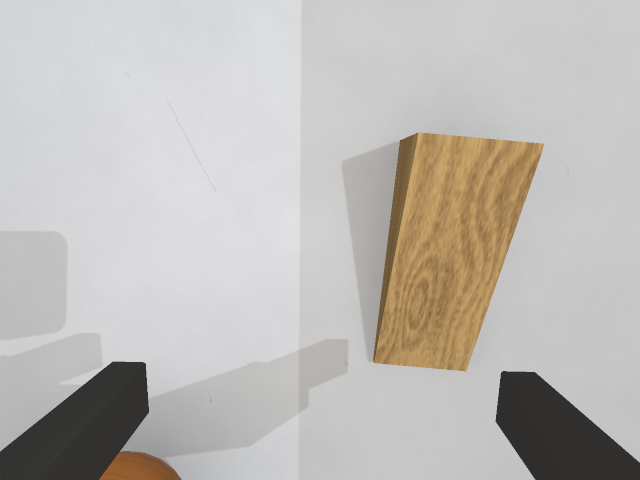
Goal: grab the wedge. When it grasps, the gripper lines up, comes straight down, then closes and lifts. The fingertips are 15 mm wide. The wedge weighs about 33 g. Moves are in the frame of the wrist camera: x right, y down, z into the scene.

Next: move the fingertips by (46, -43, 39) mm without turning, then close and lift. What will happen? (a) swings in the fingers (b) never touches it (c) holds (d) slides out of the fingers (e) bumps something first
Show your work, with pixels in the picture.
Open fingertips: (321, 228) and (573, 233)
Their height above the table: 11 mm
Way in: clear.
The fingers overlap it by 11 mm from their tips.
Width at the pads: 38 mm
Once gripped, the pads press on it head-on.
Weight: about 33 g
Center of mass: (445, 234), 2 mm horizontally from the middle of where it's gripped
The pads can hold that.
Answer: c

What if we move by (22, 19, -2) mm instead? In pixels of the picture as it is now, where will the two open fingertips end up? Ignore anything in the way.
(229, 465) and (588, 475)
